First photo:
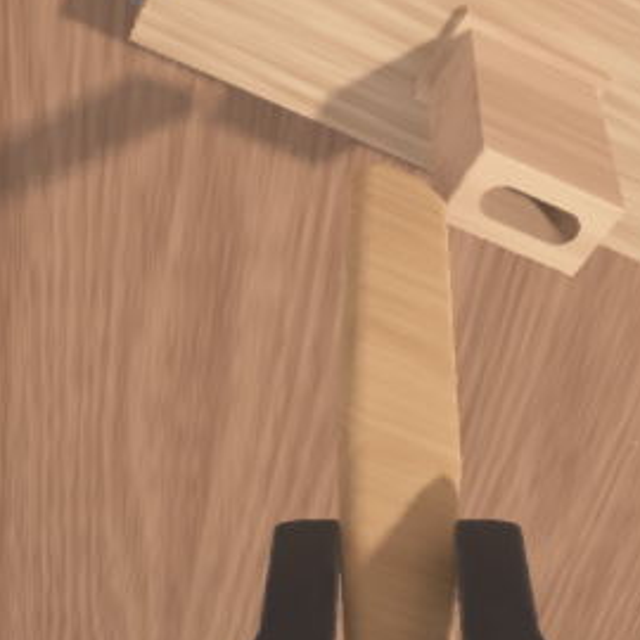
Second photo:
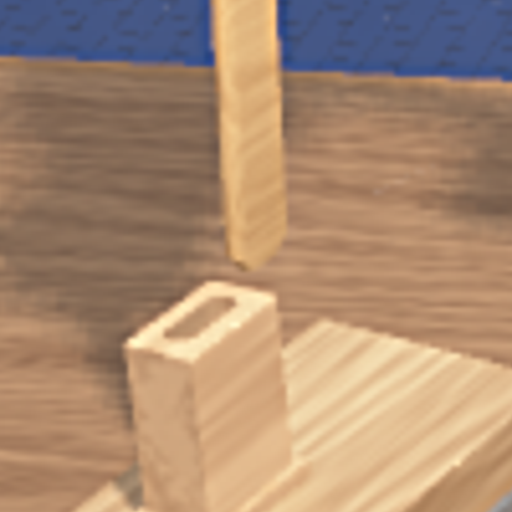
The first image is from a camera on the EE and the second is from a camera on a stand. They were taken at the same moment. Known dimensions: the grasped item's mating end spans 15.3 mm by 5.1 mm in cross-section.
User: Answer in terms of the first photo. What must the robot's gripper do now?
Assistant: Tilt the grasped item's rear end 2.8° away from the camera, pivoting on its leading end. Shift the grasped item 19.3 mm right and 9.1 mm away from the camera. Then push it straight in.
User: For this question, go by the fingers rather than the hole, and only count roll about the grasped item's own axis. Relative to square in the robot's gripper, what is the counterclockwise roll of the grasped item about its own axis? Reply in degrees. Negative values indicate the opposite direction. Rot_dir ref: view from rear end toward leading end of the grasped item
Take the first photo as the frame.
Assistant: -28.2
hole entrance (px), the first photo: [530, 215]
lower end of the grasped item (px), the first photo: [398, 179]
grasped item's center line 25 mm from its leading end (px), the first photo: [398, 283]
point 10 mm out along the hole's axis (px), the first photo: [536, 257]
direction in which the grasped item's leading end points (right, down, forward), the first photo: [0.01, -0.57, 0.82]
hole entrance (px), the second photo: [200, 318]
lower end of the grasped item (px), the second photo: [257, 260]
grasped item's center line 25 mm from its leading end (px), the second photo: [251, 141]
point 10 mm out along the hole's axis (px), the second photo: [195, 270]
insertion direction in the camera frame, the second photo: [0.02, 0.94, 0.35]
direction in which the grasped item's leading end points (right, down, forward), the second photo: [-0.02, 0.94, 0.35]
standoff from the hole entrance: 0.3 mm
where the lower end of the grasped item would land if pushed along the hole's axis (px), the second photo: [258, 262]
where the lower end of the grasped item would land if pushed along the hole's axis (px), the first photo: [398, 178]
